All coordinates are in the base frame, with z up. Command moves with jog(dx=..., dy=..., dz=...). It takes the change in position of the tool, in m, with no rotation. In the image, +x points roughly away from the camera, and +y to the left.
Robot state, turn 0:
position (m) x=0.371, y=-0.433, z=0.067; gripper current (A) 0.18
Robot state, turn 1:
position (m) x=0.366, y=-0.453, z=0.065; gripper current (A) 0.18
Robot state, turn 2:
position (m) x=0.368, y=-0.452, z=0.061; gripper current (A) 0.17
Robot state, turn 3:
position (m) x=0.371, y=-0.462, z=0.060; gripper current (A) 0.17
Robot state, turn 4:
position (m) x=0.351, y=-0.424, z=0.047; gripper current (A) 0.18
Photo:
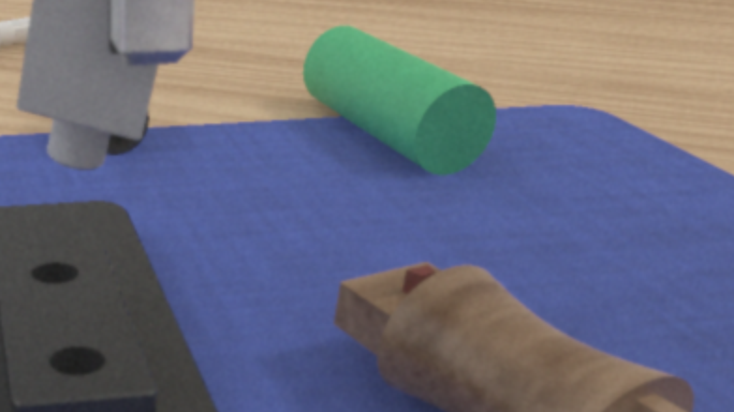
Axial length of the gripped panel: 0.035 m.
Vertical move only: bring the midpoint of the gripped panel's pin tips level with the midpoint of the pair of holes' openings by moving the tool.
jog(dx=0.000, dy=0.000, dz=-0.030)
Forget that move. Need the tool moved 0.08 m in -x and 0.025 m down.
jog(dx=-0.080, dy=0.000, dz=-0.025)
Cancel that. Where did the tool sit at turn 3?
x=0.371, y=-0.462, z=0.060
